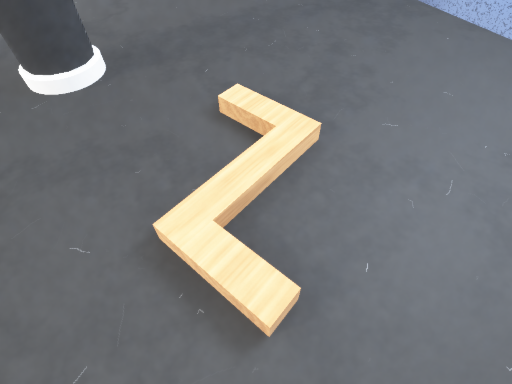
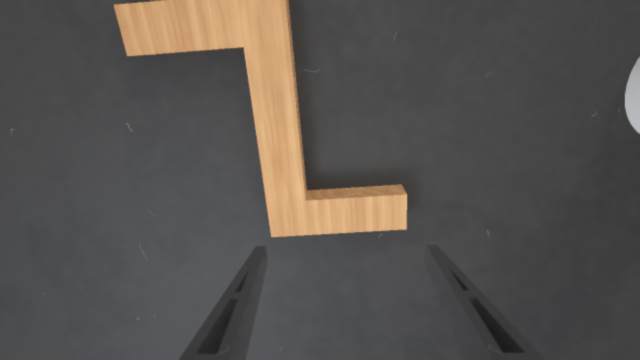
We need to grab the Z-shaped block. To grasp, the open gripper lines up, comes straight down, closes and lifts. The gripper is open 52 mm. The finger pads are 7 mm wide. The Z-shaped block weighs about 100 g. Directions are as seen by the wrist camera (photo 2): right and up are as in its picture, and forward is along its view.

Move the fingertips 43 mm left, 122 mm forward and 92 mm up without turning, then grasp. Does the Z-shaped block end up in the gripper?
Yes.

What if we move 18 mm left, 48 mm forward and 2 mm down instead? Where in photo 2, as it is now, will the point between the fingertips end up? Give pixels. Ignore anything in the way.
[299, 236]

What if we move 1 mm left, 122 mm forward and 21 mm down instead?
[330, 245]

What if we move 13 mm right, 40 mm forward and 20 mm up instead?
[367, 188]

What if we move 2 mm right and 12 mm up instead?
[352, 217]
